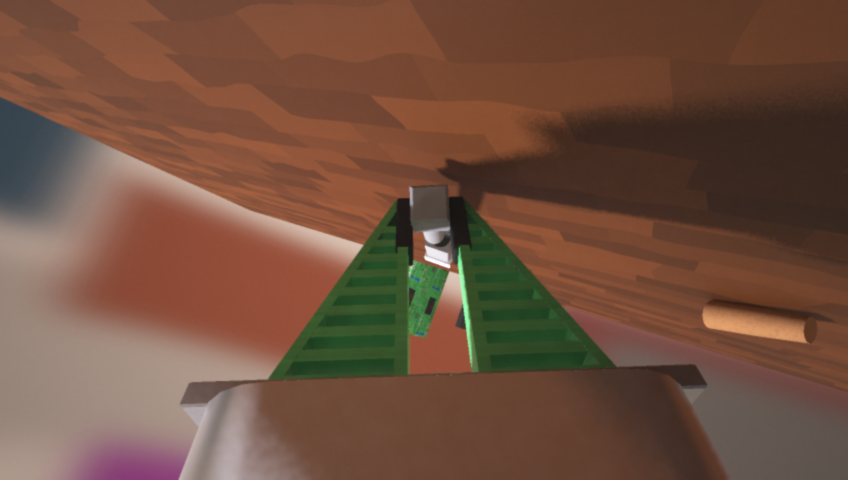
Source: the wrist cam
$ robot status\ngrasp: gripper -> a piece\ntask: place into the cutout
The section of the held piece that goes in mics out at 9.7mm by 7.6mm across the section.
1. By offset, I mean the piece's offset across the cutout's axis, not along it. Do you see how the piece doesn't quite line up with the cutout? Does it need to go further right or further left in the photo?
It needs to go further right.
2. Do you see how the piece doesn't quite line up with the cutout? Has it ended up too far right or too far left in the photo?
It's ended up too far left.
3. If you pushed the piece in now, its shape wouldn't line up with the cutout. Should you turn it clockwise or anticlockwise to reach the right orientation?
Turn it clockwise.
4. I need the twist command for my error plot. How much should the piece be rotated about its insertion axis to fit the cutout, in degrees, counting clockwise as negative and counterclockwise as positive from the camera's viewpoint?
-22°
